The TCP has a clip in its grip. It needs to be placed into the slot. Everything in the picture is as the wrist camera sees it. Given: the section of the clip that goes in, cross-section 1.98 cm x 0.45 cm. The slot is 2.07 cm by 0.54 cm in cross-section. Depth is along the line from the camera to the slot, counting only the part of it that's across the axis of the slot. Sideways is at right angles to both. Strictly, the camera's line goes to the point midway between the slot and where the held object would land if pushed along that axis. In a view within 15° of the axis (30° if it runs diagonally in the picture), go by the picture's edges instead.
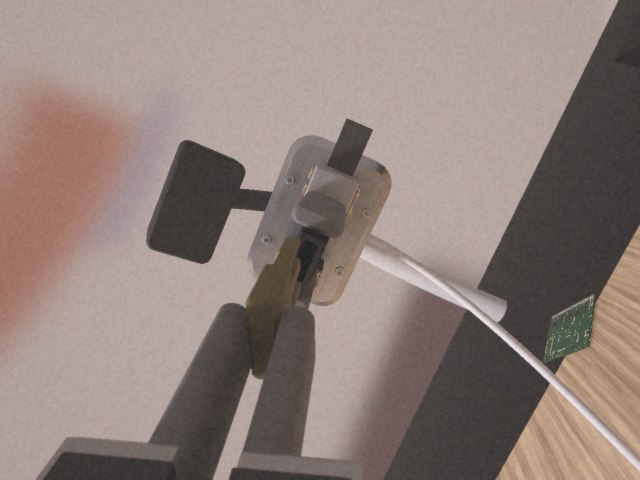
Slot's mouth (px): [300, 267]
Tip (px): [293, 262]
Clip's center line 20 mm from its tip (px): [281, 294]
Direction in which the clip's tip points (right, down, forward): [0.12, -0.41, 0.91]
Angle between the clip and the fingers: 2 degrees
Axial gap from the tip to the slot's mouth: 11 mm
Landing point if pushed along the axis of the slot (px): [298, 252]
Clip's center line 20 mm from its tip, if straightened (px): [282, 284]
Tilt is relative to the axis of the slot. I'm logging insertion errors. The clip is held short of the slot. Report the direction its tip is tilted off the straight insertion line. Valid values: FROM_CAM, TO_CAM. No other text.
TO_CAM
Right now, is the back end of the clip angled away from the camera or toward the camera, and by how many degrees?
Away from the camera, 9 degrees
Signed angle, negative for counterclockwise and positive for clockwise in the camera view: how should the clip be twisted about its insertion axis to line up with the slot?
22°
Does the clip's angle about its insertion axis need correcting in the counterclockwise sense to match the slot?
No.
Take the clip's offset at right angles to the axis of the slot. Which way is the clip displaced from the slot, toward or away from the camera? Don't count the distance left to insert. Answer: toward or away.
toward
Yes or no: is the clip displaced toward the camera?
Yes
